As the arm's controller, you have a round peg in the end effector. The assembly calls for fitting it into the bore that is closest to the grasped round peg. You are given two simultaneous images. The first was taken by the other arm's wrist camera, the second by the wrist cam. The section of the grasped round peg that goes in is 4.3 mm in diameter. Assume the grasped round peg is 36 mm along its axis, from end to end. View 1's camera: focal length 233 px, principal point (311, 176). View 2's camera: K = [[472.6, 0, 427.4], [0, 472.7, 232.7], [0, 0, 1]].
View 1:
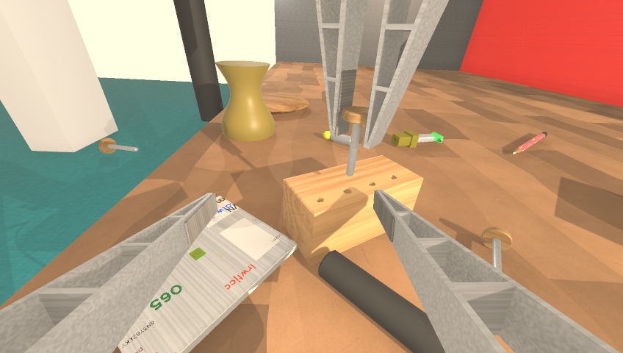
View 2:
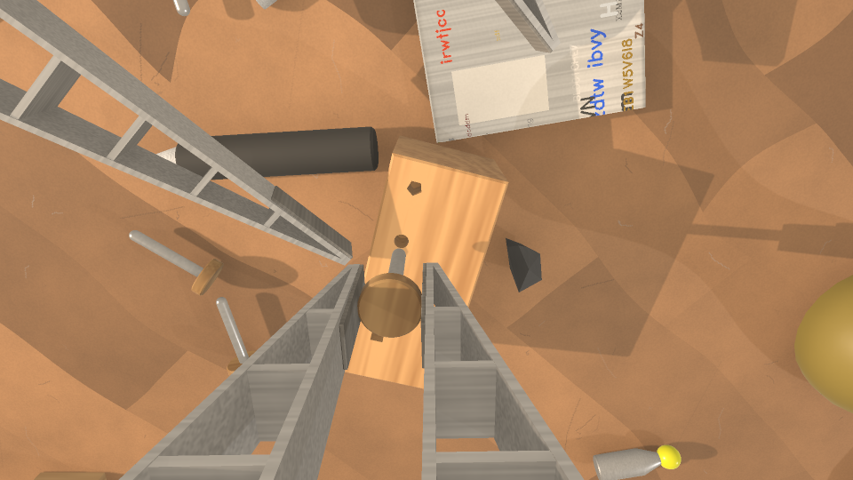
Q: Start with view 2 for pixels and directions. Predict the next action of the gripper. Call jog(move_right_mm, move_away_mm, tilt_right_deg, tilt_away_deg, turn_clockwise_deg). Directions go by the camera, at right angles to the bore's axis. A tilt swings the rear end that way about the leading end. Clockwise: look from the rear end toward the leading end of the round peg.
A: jog(0.0, 0.2, 0, 0, 0)
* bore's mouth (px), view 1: (347, 191)
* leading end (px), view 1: (349, 175)
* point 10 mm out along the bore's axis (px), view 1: (349, 176)
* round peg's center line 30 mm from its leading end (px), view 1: (357, 122)
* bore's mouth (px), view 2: (401, 241)
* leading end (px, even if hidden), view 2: (399, 252)
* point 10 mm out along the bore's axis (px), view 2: (399, 252)
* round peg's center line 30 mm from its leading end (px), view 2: (392, 297)
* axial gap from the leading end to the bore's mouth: 10.5 mm
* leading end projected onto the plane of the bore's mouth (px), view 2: (401, 240)
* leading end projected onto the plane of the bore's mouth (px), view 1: (347, 191)
